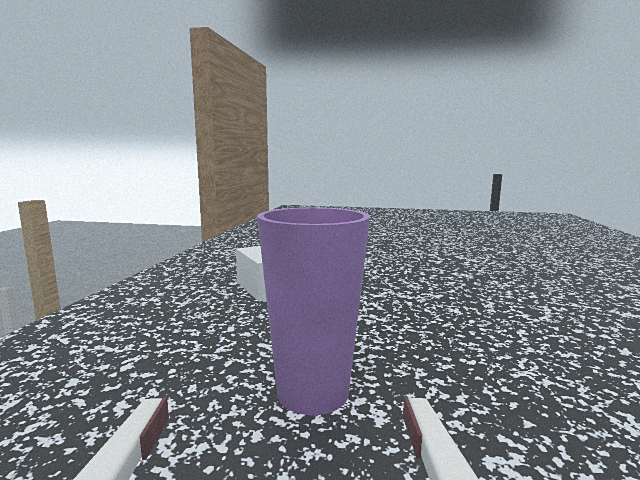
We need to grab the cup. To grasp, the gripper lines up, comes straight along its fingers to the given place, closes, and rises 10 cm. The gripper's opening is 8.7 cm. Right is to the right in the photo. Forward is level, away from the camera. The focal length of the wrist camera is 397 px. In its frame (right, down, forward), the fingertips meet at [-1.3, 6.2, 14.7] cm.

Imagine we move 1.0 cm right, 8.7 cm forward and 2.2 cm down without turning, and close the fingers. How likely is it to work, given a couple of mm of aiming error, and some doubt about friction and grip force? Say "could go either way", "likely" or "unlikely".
could go either way

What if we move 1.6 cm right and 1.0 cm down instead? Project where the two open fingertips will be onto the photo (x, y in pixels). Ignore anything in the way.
[213, 432] and [444, 431]

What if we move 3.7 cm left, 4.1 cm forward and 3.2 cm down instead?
[127, 412] and [306, 411]

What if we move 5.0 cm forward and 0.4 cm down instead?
[206, 349] and [382, 349]

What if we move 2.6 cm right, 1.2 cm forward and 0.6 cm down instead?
[245, 402] and [460, 401]
